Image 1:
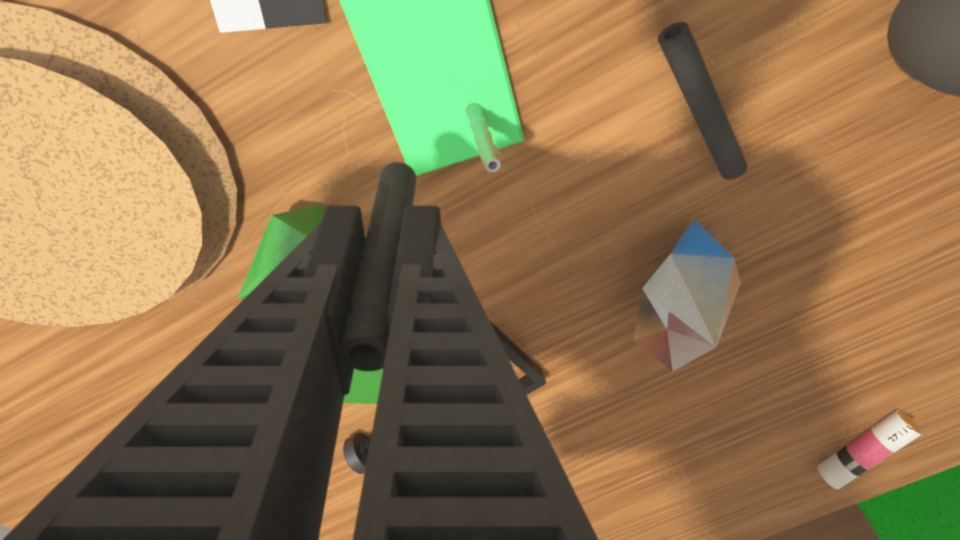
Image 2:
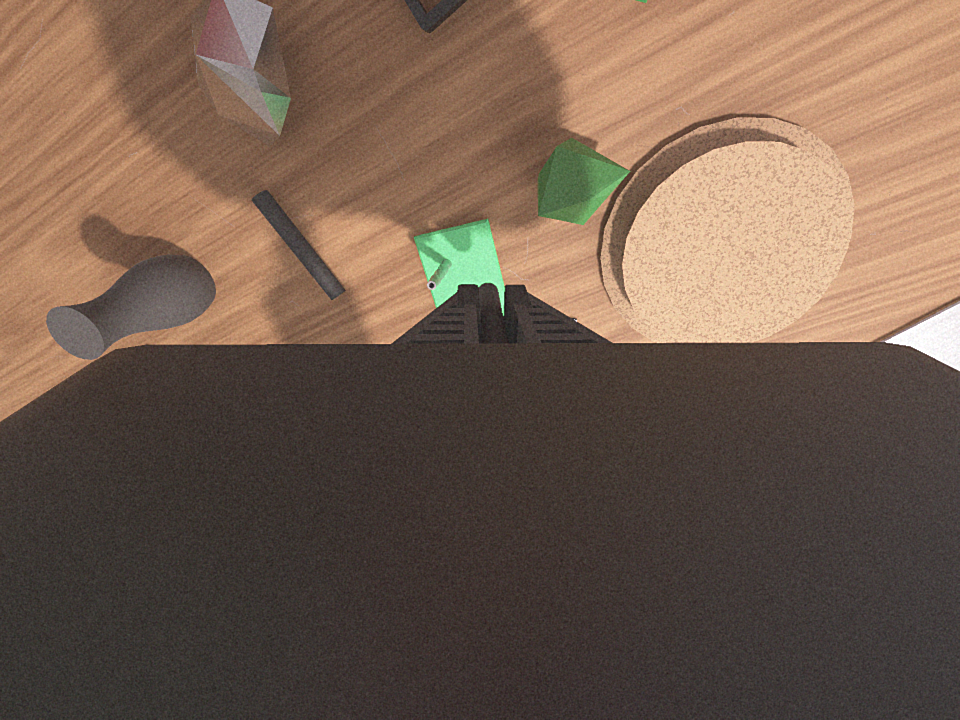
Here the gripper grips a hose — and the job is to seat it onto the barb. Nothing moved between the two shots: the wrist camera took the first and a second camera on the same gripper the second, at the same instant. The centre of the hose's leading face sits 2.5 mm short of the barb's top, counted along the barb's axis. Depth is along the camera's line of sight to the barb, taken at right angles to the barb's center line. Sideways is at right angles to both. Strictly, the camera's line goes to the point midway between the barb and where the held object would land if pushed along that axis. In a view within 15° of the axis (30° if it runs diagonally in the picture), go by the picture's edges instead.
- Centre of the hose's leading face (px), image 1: (398, 177)
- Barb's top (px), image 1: (492, 165)
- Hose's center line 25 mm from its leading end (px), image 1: (385, 247)
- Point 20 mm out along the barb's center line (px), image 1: (510, 215)
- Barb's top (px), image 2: (431, 285)
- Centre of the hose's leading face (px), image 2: (487, 292)
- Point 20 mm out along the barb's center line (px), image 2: (417, 305)
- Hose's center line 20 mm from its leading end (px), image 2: (490, 313)
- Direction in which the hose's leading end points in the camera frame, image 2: [-0.03, -0.47, 0.88]
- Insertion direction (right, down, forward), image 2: [0.13, -0.47, 0.87]
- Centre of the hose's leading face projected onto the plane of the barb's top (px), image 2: (488, 290)
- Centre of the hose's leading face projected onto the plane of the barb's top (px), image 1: (397, 171)
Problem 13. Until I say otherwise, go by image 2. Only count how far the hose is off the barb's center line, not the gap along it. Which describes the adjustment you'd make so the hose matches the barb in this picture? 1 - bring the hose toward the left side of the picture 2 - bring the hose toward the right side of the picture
1
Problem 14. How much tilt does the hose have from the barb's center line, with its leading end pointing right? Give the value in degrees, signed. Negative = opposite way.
-8
